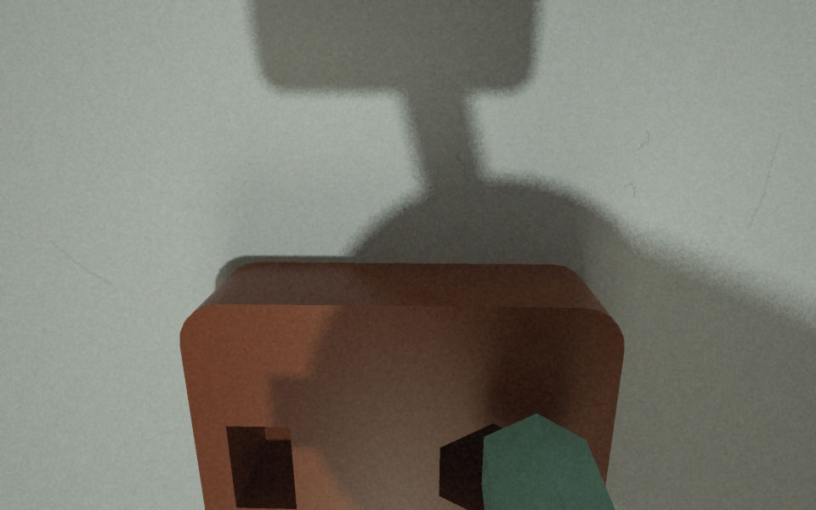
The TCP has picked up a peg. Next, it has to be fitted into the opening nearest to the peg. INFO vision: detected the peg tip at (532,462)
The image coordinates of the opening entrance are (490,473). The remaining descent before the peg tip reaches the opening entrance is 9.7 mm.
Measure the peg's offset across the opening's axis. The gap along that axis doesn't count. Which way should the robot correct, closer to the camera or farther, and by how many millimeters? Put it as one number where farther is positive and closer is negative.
+9 mm
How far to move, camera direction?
9 mm away from the camera.
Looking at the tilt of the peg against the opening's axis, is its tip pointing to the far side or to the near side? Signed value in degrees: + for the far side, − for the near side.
0.3
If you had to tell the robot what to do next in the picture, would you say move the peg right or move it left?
I'd say move it left.
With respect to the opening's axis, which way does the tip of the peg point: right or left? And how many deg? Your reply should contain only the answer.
1.2° right
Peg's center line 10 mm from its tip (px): (541,496)
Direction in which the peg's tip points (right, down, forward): [0.05, -0.31, 0.95]
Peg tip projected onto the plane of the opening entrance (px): (524,434)
